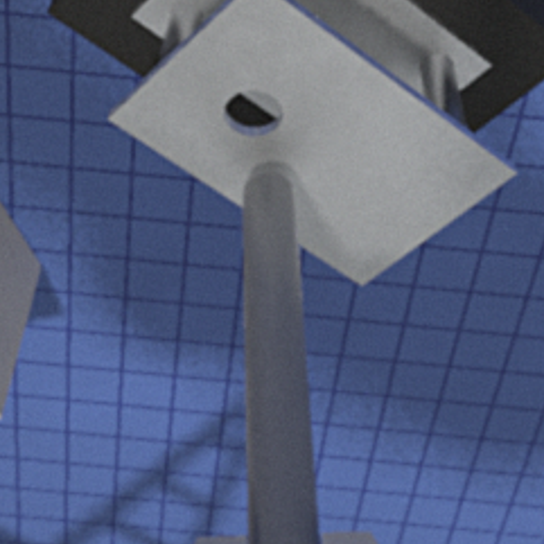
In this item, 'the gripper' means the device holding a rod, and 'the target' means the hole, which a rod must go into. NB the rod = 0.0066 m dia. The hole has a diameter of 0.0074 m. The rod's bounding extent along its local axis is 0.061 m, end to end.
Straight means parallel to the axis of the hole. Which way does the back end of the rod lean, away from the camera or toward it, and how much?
Toward the camera, 2.1 degrees.
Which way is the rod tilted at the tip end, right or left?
Left
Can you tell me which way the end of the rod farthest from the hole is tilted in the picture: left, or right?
Right
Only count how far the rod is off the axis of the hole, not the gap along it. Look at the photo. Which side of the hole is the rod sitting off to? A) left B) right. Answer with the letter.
B
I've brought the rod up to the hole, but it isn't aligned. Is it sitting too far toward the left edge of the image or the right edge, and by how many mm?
The right edge, 2 mm
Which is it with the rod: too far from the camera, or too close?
Too far from the camera, 9 mm.
